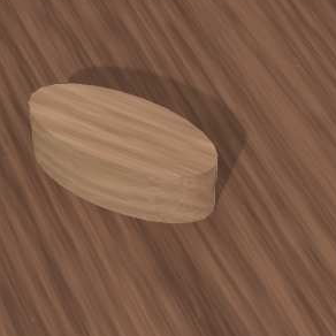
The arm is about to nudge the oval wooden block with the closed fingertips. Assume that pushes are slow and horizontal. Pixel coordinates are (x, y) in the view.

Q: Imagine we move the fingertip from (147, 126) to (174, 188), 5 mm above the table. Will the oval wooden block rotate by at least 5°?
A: Yes.
